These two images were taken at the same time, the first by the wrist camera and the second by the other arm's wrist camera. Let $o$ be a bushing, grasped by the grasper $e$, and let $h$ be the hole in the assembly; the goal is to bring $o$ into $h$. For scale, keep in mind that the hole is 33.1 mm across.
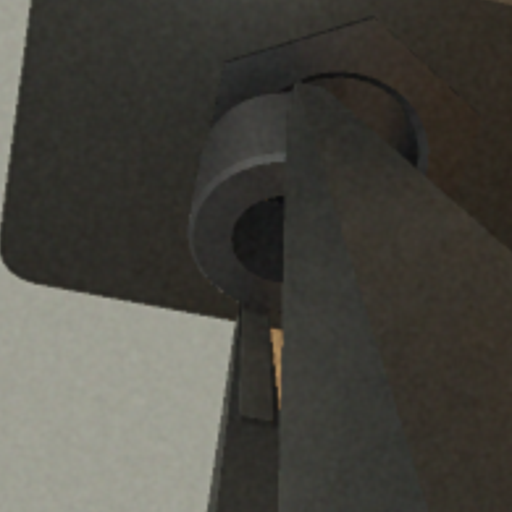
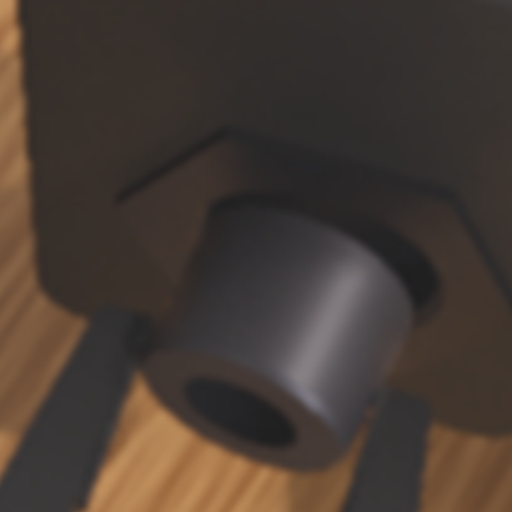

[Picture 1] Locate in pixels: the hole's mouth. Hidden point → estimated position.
[336, 160]
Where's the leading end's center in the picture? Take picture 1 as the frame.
[282, 166]
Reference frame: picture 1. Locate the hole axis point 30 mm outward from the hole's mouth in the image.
[360, 244]
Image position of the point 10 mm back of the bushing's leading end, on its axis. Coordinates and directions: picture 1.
[283, 198]
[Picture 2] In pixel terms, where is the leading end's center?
[306, 279]
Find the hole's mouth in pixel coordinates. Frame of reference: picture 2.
[315, 267]
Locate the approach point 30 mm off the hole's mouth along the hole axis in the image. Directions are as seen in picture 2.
[250, 463]
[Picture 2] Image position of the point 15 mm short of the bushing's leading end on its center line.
[258, 375]
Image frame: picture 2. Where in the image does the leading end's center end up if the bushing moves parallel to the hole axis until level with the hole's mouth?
[323, 227]
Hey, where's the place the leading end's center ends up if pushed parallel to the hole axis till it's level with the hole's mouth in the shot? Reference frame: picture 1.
[280, 148]
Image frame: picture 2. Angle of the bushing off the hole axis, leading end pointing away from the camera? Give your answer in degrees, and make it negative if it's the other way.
-1
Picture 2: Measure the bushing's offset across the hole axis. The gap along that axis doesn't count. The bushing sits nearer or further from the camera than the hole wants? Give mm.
Nearer, 11 mm.
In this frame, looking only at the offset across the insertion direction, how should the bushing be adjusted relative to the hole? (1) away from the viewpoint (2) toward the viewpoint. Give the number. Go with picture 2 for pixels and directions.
1
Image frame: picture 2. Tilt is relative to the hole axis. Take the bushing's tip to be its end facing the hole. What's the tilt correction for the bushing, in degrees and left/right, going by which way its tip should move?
7° left
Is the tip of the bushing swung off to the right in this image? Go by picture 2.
Yes.
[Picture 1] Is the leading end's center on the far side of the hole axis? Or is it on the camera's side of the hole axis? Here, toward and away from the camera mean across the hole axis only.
camera's side
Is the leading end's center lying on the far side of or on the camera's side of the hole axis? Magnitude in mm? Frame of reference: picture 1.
4 mm to the camera's side
